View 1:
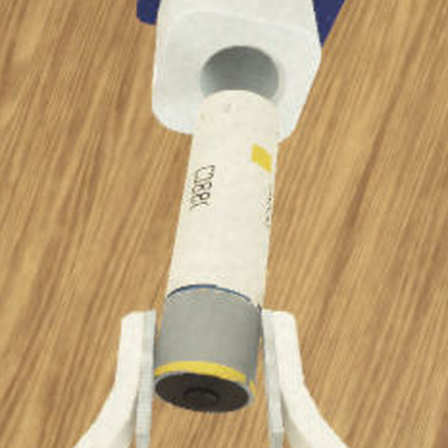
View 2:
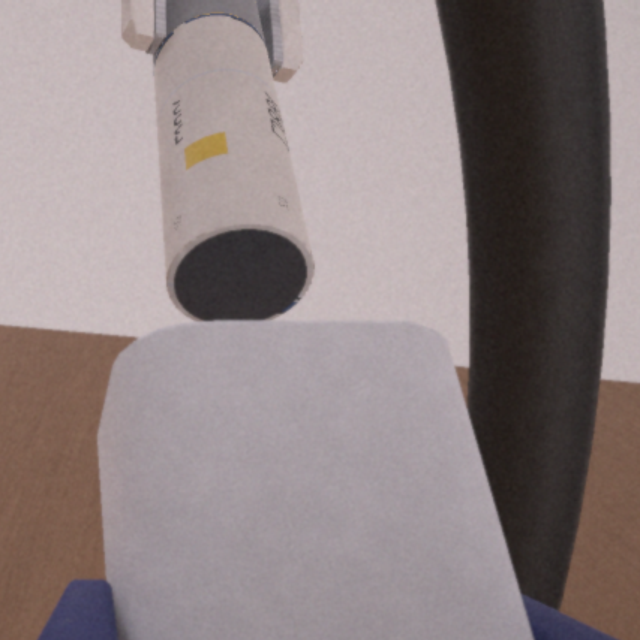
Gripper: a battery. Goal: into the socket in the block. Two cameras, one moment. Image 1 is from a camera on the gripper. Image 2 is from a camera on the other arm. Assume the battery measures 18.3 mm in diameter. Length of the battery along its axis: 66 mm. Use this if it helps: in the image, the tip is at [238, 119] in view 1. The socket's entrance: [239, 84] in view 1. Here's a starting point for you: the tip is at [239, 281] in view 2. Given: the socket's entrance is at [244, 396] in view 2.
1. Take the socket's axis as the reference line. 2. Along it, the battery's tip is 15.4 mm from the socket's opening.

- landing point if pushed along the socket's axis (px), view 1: [236, 78]
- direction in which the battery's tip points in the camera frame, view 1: [0.11, -0.83, 0.54]
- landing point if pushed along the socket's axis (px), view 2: [257, 390]
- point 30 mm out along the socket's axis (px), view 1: [244, 169]
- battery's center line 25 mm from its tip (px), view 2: [222, 159]

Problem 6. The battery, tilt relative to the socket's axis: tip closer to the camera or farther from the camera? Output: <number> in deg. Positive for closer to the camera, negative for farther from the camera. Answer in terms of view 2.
12

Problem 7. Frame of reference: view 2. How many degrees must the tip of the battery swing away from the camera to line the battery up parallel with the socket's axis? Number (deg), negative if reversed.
12
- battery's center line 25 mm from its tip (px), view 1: [226, 210]
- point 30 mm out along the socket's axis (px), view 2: [214, 197]
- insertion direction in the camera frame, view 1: [-0.02, -0.74, 0.67]

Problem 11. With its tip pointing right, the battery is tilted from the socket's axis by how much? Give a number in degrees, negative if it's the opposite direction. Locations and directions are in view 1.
8

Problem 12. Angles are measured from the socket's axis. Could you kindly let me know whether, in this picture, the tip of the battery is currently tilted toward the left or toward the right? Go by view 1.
The tip is tilted toward the right.

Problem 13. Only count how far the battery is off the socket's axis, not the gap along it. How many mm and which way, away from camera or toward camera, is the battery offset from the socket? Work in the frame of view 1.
2 mm toward the camera.

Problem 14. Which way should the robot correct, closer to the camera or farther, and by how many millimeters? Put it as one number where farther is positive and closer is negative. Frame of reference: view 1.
+2 mm
